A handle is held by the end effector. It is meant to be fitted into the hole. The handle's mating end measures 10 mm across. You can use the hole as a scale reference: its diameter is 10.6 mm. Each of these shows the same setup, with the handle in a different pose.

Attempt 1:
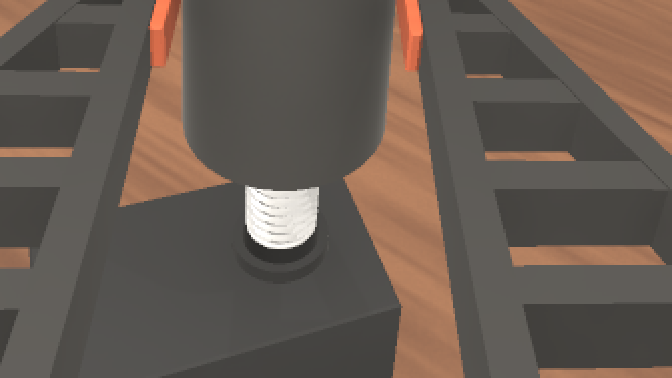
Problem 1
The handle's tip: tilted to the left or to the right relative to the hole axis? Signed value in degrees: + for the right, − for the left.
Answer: 0
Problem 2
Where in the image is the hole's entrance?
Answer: [280, 232]
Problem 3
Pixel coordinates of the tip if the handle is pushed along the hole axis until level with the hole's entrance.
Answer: [280, 232]

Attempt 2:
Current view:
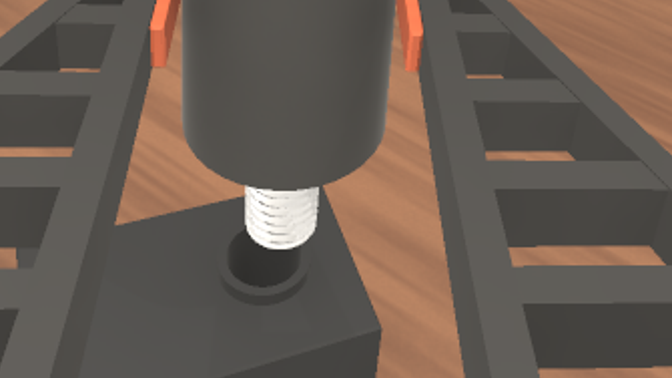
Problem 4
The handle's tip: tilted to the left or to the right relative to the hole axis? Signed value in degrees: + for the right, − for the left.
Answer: 0
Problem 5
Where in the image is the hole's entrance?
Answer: [264, 254]
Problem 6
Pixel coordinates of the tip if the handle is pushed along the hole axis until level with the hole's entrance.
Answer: [279, 256]

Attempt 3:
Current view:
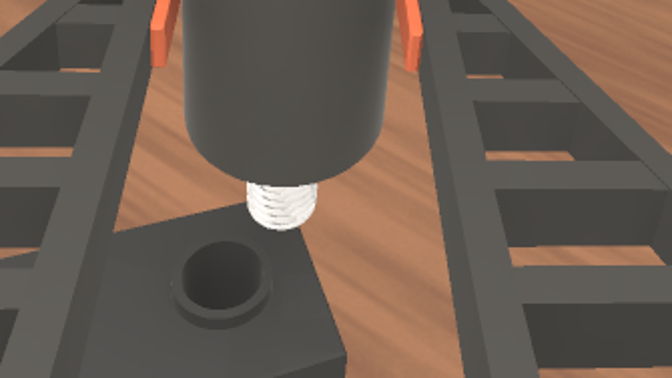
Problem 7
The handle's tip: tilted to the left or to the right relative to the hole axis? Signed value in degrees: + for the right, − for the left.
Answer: 0
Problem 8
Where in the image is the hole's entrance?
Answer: [222, 274]
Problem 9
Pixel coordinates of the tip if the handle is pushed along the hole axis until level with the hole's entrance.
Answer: [281, 211]

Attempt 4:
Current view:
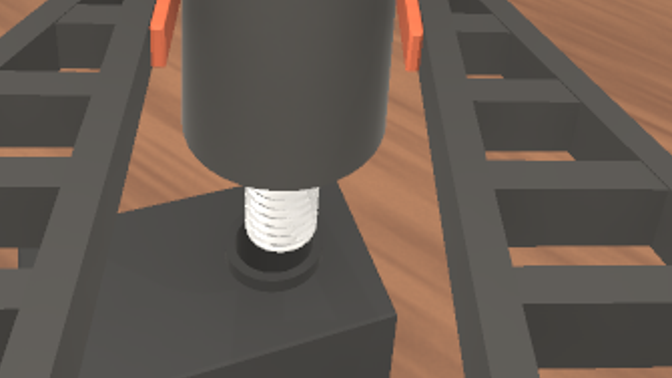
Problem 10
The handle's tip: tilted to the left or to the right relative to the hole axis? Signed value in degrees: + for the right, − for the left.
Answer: 0
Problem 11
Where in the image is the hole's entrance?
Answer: [274, 240]
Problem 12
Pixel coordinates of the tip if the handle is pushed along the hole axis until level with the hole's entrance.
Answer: [280, 231]

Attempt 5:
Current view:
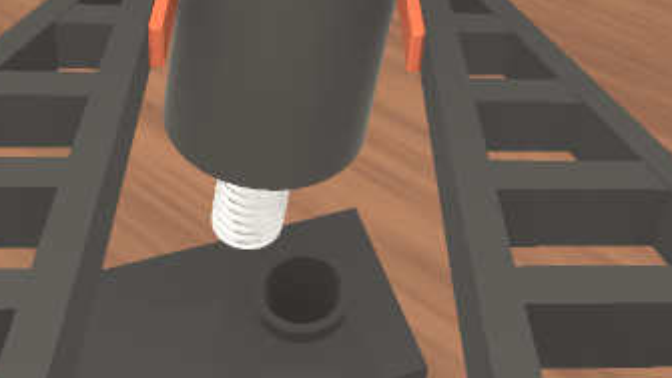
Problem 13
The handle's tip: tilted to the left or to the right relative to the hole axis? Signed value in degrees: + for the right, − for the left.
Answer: -7
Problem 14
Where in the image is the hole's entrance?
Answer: [302, 288]
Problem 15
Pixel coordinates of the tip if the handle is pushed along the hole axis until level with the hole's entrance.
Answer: [246, 256]
